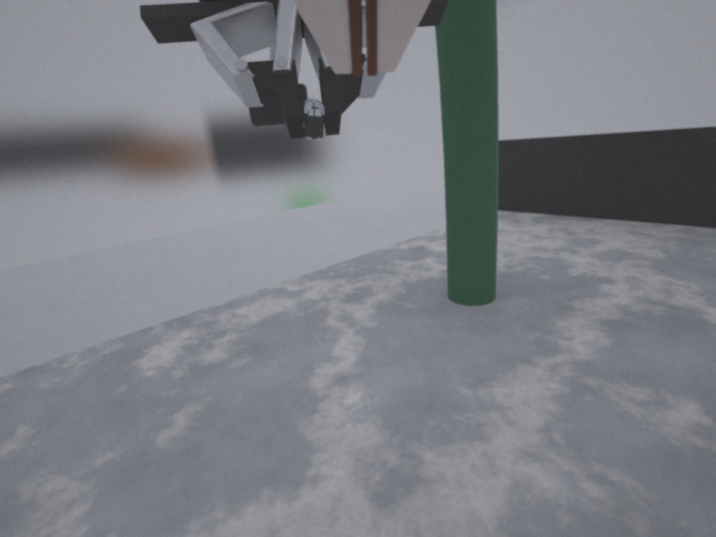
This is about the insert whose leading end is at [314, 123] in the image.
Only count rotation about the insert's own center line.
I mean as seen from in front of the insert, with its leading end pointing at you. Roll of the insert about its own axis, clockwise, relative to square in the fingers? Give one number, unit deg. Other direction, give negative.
9
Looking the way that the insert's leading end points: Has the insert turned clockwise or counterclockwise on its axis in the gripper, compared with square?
Counterclockwise
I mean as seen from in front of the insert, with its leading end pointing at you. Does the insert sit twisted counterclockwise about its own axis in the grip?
No
